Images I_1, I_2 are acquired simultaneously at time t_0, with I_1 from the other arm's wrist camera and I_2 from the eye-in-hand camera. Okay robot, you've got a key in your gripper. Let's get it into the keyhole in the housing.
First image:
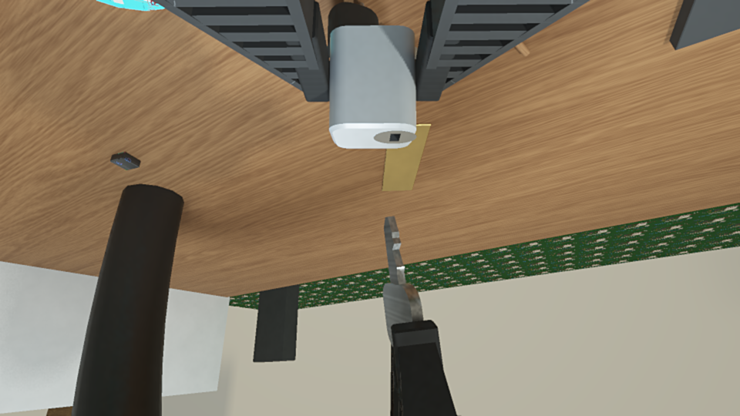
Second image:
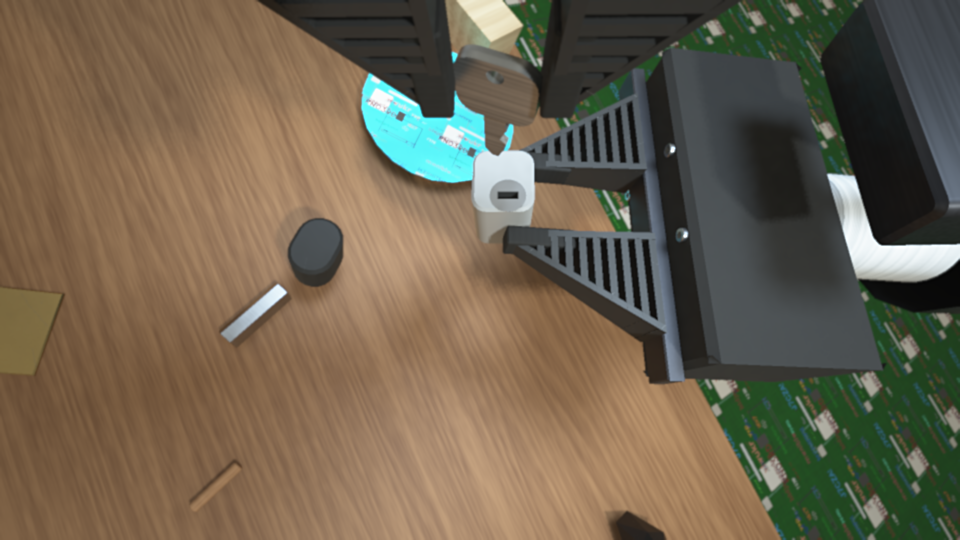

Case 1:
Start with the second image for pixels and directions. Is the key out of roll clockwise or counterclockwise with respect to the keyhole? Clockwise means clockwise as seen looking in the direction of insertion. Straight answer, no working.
clockwise
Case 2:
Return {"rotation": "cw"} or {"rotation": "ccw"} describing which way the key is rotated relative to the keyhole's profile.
{"rotation": "cw"}
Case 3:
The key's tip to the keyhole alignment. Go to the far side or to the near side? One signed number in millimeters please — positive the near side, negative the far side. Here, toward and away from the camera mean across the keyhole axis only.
1
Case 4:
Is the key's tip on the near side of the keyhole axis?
no
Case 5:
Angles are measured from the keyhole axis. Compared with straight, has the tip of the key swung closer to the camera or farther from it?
farther
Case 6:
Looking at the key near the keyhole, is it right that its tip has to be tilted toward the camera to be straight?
Yes
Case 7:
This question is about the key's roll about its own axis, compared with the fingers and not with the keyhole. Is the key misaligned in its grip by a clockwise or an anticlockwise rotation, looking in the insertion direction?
Clockwise
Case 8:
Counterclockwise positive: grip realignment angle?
+20°
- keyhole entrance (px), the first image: (394, 137)
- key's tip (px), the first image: (389, 216)
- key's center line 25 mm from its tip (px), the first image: (400, 303)
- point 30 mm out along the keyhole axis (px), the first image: (395, 242)
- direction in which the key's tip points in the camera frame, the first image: [-0.12, -0.99, 0.11]
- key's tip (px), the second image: (496, 152)
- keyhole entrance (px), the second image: (507, 195)
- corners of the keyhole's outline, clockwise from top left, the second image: (497, 191), (518, 191), (518, 199), (497, 199)
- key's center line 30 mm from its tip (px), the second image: (497, 85)
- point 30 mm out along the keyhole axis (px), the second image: (509, 140)
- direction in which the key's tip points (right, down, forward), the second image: [0.03, 0.22, 0.98]
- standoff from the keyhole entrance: 23 mm
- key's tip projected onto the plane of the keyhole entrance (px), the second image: (497, 191)
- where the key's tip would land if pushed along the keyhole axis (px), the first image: (389, 141)
